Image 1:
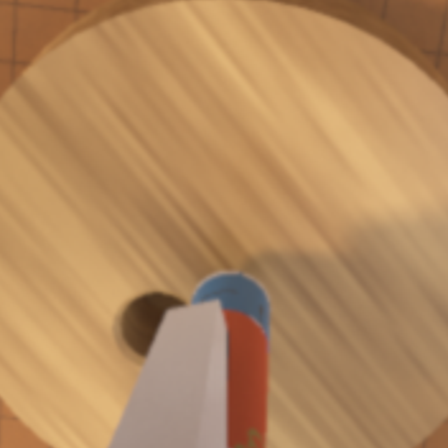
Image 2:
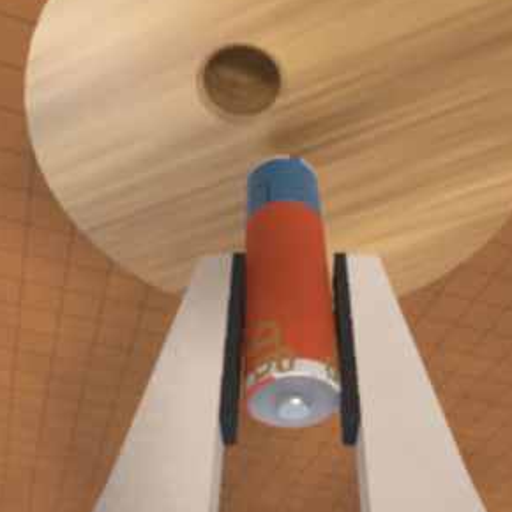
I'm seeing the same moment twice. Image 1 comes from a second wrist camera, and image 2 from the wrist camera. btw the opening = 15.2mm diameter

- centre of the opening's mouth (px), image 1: [158, 330]
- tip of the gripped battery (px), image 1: [230, 306]
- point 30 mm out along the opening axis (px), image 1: [134, 437]
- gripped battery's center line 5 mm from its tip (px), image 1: [229, 320]
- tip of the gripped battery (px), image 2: [282, 183]
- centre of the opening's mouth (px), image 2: [241, 85]
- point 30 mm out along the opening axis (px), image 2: [231, 182]
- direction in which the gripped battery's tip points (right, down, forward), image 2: [-0.04, -0.68, 0.73]
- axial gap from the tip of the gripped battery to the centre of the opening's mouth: 9 mm
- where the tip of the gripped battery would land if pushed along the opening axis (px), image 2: [282, 156]
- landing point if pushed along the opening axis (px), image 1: [233, 280]

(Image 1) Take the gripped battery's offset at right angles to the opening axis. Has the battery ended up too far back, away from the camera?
No

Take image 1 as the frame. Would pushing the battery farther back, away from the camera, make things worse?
No

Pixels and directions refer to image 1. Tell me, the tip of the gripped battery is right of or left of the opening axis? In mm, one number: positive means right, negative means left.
13

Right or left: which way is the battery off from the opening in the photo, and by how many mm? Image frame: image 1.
Right, 13 mm

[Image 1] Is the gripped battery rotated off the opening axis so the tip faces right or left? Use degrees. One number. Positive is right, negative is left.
1

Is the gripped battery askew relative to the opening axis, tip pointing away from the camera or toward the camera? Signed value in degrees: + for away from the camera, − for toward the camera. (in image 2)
0
